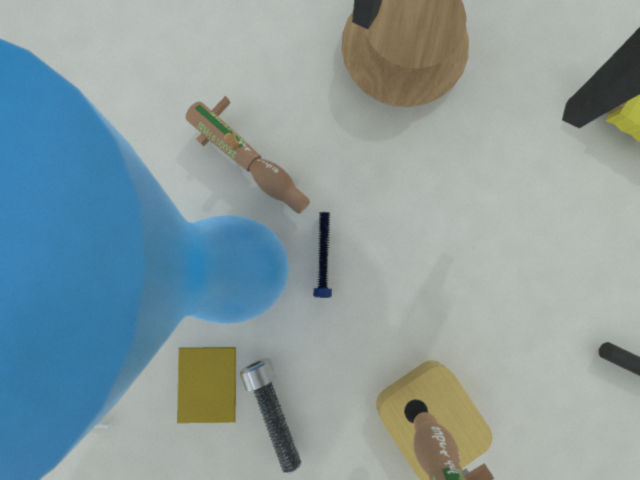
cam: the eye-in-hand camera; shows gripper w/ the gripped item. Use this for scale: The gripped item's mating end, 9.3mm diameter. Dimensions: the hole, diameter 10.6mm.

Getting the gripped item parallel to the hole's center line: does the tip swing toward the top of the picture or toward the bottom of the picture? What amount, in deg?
Down, 1°
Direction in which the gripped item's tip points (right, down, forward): [0.12, 0.07, 0.99]
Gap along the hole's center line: 23 mm

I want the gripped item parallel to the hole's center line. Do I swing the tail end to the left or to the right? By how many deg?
Right, 7°

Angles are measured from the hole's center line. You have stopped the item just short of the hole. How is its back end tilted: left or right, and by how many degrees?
Left, 7°
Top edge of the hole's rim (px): (415, 399)
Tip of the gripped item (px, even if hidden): (425, 422)

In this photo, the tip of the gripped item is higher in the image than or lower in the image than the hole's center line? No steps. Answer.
Higher

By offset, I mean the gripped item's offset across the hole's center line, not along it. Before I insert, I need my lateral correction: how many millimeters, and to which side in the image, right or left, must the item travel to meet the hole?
3 mm, right

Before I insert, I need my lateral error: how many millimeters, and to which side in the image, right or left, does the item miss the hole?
3 mm, left
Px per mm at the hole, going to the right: 2.2
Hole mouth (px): (416, 411)
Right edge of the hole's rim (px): (427, 411)
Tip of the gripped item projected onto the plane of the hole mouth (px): (410, 401)
